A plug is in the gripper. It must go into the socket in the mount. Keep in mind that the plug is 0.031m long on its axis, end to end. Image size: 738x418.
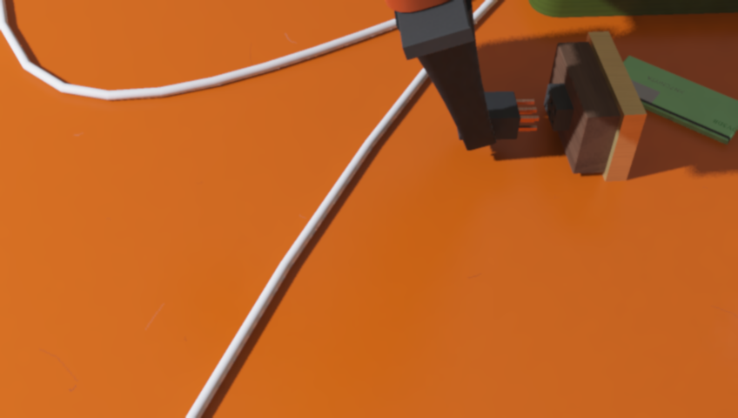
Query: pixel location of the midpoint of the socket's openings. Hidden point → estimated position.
(550, 107)
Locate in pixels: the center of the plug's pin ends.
(535, 114)
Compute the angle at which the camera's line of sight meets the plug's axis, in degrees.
76°
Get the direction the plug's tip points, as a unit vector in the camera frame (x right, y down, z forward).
[1.00, -0.02, 0.07]
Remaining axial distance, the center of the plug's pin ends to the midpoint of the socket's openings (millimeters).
5.9 mm
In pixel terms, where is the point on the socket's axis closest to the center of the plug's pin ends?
(535, 108)
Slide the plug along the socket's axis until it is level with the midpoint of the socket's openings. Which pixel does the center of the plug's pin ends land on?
(549, 114)
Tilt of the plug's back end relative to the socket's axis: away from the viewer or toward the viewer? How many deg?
away, 2°
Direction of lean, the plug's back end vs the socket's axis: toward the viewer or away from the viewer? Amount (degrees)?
away, 2°
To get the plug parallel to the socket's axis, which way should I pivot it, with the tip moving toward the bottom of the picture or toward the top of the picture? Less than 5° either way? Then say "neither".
neither
